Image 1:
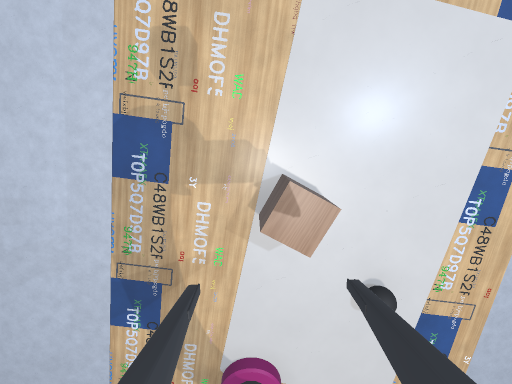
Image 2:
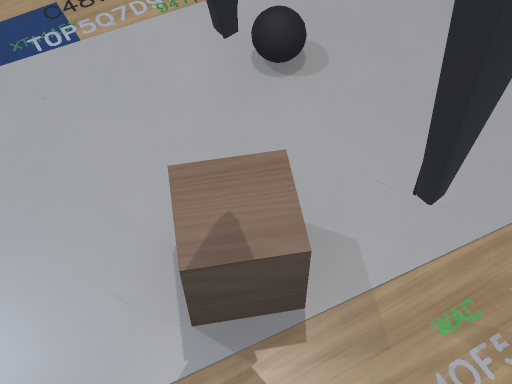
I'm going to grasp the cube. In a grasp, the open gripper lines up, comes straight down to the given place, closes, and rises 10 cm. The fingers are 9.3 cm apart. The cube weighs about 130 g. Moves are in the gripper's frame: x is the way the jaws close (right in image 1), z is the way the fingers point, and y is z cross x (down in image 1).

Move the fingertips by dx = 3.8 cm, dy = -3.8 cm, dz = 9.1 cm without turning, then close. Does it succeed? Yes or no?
No

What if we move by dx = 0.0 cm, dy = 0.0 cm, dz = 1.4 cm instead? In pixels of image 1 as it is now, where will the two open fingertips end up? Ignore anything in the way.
(204, 276) and (338, 272)

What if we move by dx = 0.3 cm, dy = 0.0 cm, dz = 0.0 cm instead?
(205, 287) and (351, 283)

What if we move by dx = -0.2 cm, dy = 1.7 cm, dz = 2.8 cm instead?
(207, 285) and (327, 281)

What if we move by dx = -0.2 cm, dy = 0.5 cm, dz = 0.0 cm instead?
(197, 295) and (343, 290)

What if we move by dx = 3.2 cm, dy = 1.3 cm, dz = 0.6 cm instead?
(250, 298) and (389, 294)

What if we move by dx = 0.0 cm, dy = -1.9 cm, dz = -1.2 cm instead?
(192, 270) and (356, 264)

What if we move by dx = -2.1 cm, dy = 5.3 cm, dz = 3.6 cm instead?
(189, 319) and (301, 315)
